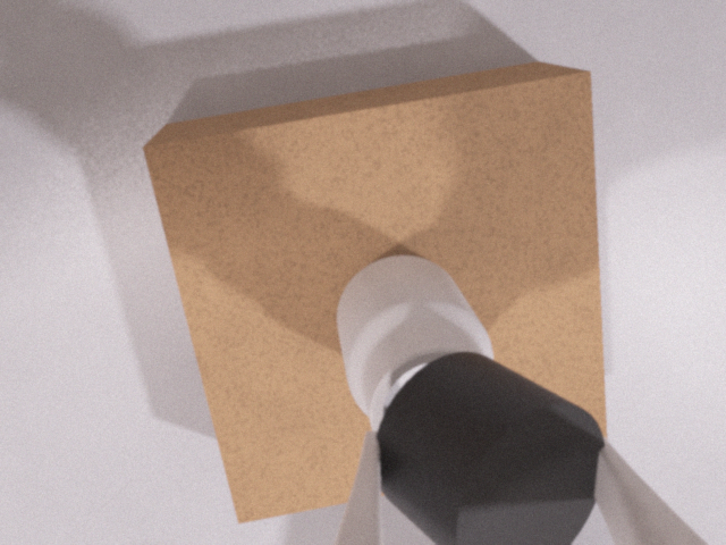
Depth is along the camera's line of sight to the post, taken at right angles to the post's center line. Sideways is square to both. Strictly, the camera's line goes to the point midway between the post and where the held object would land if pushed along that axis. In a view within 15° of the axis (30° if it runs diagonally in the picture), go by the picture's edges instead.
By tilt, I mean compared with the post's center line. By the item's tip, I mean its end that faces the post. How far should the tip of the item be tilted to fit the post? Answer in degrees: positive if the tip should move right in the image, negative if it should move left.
+24°

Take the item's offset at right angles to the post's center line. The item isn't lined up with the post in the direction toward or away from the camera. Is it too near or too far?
Too near

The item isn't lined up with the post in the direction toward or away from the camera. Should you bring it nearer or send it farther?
Farther

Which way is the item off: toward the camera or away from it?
Toward the camera, 6 mm.
